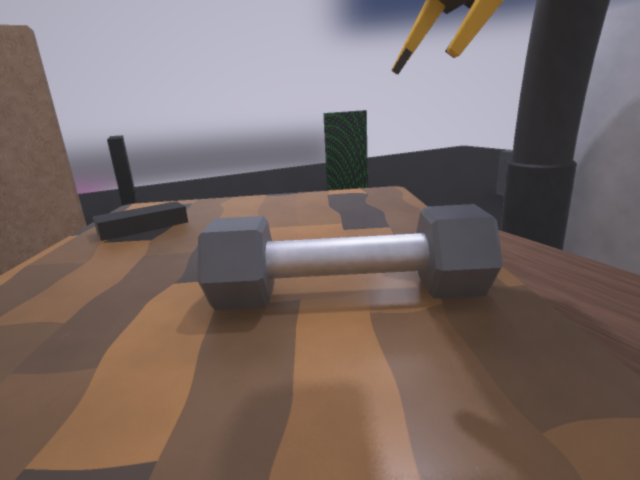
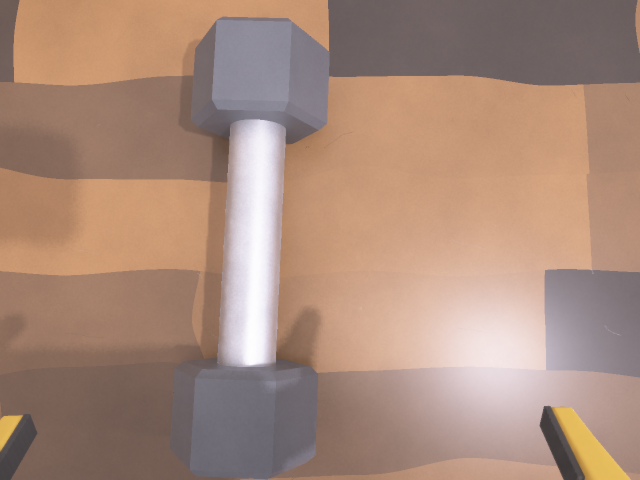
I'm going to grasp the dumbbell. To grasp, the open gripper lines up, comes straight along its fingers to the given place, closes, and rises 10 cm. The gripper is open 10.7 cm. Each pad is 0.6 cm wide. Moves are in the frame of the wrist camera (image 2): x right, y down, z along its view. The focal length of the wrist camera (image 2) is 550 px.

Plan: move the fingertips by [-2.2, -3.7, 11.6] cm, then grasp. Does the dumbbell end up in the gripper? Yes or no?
Yes

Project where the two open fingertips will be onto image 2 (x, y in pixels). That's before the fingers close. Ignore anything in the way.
[123, 245] and [376, 240]

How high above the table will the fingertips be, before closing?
2.6 cm
